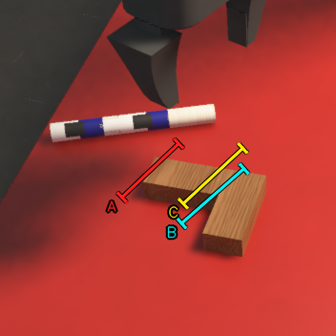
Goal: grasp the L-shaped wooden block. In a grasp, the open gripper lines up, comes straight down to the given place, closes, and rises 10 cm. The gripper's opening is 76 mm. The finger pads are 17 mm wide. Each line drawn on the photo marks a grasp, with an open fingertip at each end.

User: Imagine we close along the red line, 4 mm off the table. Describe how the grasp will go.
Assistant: A finger catches its edge, and pushes it aside.
